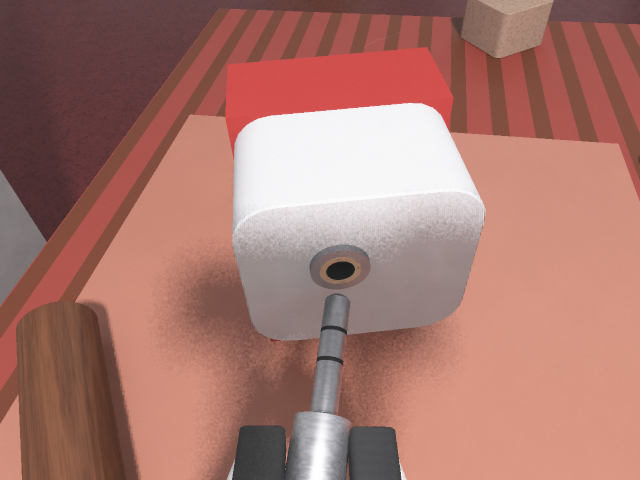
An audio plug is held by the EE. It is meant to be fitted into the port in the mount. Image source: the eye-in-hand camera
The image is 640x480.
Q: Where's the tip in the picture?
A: (338, 297)

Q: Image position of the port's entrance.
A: (340, 270)

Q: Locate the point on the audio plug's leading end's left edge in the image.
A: (329, 296)

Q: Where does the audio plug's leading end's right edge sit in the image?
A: (347, 298)

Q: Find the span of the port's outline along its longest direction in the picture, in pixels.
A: 29 px

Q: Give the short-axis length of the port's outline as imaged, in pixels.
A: 18 px

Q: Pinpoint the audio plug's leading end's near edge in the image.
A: (337, 293)

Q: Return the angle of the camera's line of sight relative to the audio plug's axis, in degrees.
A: 64°

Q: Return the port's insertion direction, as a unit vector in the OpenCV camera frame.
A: [-0.10, -0.73, 0.68]

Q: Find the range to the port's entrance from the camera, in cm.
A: 12.3 cm

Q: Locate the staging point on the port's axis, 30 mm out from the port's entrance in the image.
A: (359, 384)

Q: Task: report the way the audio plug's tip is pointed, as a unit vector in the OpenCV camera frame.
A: [0.13, -0.83, 0.54]

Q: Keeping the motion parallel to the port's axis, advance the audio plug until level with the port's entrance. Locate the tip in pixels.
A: (337, 290)

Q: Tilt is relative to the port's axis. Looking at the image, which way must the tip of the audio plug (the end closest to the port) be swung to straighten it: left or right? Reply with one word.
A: left

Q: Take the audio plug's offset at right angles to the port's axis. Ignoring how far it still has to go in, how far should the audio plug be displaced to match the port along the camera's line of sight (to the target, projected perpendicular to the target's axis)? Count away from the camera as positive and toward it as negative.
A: -7.5 mm

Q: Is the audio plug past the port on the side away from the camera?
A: Yes

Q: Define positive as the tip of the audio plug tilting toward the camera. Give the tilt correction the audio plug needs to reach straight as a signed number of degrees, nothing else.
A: -9

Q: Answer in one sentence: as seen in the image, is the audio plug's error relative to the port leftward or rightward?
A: Its error is leftward.

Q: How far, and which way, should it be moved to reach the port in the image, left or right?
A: 1.6 mm right

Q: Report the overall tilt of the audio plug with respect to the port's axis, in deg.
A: 17°
